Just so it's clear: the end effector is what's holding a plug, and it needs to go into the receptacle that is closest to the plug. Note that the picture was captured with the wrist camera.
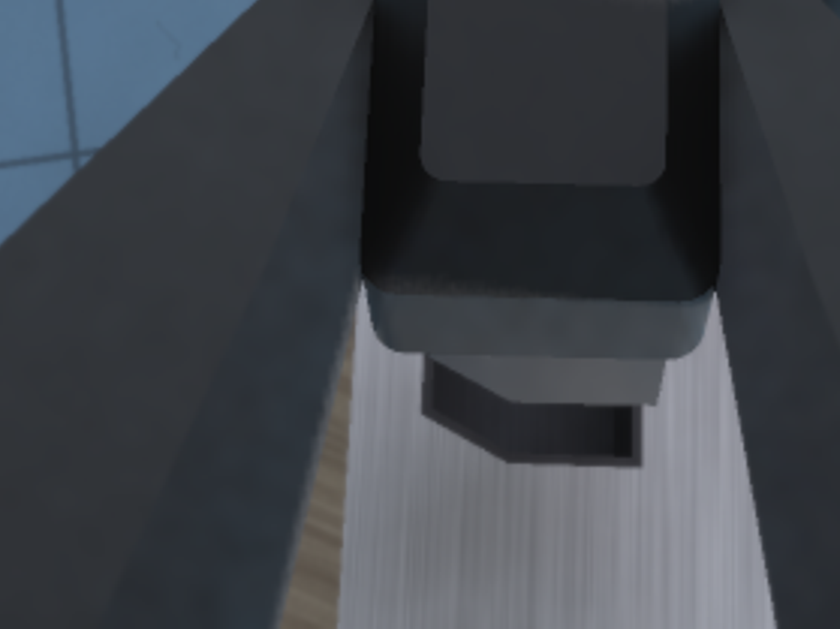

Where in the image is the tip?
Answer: [540, 242]

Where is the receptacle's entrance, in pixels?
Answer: [535, 318]

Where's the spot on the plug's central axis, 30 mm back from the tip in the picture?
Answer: [546, 61]

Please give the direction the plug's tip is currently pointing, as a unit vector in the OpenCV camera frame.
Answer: [-0.04, 0.43, 0.90]

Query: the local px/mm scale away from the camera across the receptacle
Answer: 12.8

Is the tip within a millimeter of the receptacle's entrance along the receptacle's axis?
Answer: No

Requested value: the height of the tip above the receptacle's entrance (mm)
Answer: 37.2 mm

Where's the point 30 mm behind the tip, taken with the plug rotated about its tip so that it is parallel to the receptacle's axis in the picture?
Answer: [578, 62]

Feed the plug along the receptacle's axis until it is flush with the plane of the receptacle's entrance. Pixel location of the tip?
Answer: [509, 393]

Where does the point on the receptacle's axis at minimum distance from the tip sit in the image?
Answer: [571, 153]

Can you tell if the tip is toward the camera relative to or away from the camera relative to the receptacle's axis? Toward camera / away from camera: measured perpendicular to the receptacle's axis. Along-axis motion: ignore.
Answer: Toward

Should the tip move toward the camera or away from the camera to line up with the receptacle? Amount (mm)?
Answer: Away, 6.1 mm

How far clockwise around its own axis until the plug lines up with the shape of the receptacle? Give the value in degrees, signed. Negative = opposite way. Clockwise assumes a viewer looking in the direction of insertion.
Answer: 0

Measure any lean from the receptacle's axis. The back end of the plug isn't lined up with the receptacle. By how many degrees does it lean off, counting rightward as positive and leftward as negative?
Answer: -3°

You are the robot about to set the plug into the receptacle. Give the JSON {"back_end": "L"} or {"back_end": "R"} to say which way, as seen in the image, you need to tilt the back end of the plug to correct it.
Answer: {"back_end": "R"}
